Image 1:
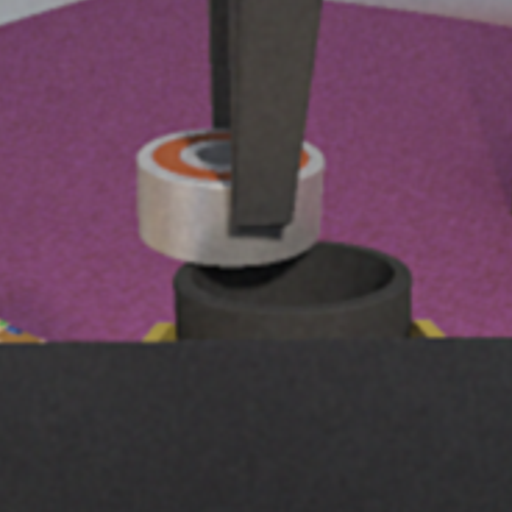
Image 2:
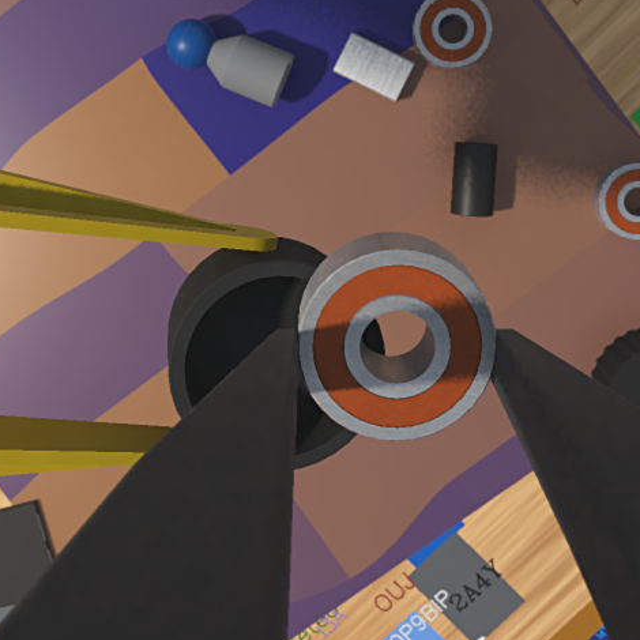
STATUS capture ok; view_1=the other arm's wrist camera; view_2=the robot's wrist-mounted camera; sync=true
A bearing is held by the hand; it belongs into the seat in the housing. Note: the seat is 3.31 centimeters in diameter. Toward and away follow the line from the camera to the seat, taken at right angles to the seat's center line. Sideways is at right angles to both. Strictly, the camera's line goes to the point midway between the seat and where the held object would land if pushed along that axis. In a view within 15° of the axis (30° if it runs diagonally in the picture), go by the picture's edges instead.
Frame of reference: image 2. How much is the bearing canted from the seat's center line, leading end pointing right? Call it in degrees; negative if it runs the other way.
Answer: 8
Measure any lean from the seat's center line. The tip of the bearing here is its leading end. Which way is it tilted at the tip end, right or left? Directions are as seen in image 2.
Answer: right
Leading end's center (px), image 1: [229, 227]
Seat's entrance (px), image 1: [292, 271]
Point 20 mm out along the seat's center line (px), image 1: [291, 148]
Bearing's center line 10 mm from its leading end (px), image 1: [230, 174]
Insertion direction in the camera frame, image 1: [0.01, 0.93, 0.36]
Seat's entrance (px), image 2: [278, 367]
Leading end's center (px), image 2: [391, 322]
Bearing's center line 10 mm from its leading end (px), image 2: [395, 340]
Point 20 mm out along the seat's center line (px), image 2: [292, 406]
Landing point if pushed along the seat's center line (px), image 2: [387, 318]
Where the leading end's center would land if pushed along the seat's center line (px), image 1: [229, 241]
